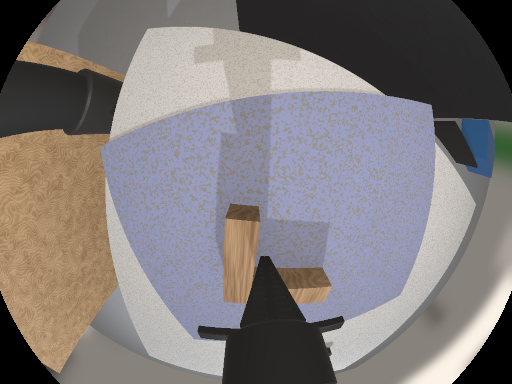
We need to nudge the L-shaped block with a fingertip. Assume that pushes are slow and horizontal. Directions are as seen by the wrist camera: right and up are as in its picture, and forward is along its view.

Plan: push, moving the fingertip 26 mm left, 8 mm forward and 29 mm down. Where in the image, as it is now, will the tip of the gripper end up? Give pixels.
[240, 278]

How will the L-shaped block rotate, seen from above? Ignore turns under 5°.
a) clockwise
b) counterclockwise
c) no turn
b

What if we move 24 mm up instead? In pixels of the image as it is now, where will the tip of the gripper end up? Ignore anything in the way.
[265, 235]

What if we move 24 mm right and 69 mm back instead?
[306, 293]
